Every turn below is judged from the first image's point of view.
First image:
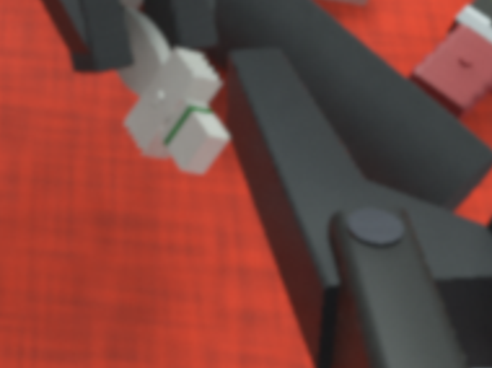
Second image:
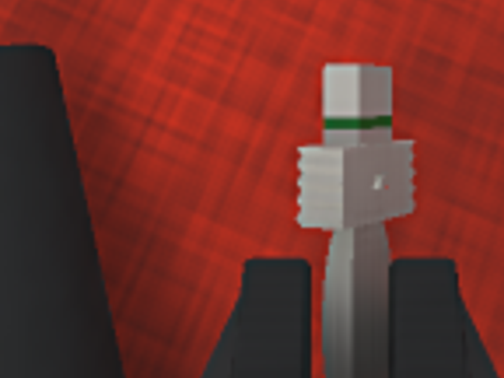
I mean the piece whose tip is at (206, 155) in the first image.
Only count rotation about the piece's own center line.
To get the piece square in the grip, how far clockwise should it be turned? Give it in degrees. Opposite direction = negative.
-30
